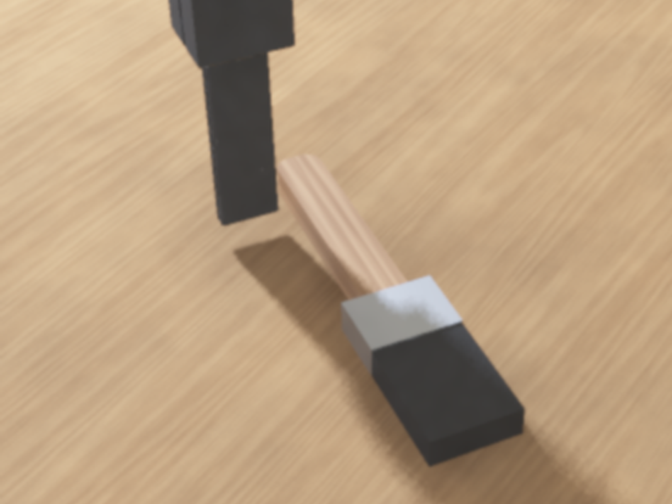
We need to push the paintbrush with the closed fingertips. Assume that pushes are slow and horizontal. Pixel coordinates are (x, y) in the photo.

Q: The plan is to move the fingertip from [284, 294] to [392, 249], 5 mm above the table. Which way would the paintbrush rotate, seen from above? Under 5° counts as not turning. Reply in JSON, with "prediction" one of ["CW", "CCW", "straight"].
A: {"prediction": "CW"}
